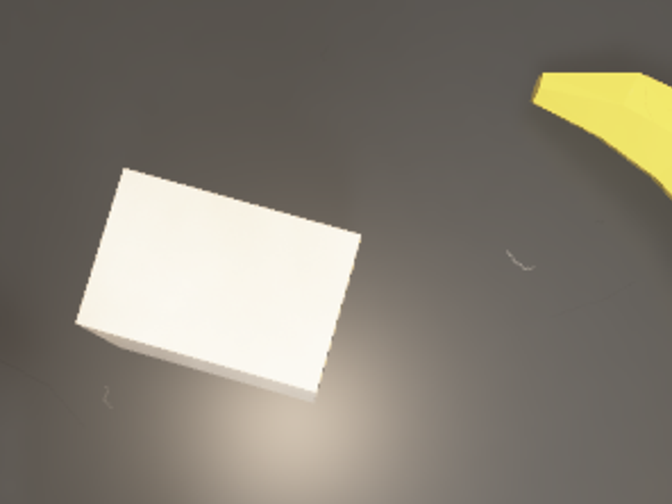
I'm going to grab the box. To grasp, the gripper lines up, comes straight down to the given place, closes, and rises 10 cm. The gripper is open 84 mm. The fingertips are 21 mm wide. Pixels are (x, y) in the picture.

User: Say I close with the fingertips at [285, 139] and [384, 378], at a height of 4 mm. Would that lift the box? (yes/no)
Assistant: no
